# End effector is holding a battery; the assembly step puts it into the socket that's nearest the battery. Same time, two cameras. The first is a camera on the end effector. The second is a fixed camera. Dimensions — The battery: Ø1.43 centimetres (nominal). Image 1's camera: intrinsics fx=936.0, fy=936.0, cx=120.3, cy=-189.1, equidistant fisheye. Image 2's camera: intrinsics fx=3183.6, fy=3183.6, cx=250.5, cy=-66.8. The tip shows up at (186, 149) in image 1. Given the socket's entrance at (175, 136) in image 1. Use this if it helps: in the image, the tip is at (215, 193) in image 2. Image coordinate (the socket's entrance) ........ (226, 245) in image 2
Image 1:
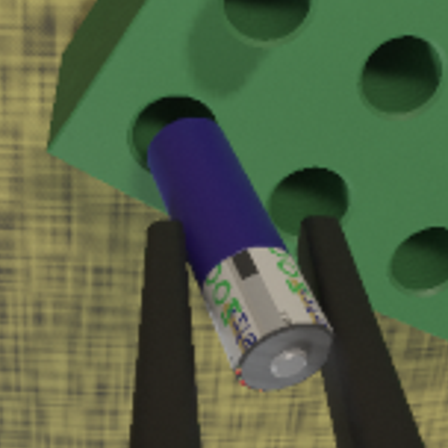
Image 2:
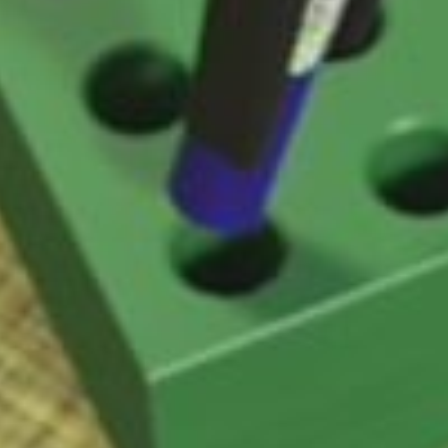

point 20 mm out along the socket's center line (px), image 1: (182, 188)
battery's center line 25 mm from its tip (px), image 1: (230, 242)
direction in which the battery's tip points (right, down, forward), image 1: [-0.21, -0.28, 0.93]
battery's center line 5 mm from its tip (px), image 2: (223, 170)
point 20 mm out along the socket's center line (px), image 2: (219, 161)
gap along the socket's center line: 9.6 mm
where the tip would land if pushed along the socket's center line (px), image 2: (218, 232)
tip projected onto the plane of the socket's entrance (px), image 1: (182, 126)

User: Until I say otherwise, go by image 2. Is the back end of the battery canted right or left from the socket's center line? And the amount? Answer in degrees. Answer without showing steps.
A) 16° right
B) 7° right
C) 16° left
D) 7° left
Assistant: A

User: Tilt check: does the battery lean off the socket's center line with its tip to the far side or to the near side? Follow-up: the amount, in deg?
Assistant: near side, 3°

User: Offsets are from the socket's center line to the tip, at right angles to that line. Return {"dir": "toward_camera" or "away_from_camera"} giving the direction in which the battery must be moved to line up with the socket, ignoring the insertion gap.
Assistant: {"dir": "toward_camera"}

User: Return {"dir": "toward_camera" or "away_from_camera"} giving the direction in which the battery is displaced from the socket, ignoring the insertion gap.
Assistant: {"dir": "away_from_camera"}
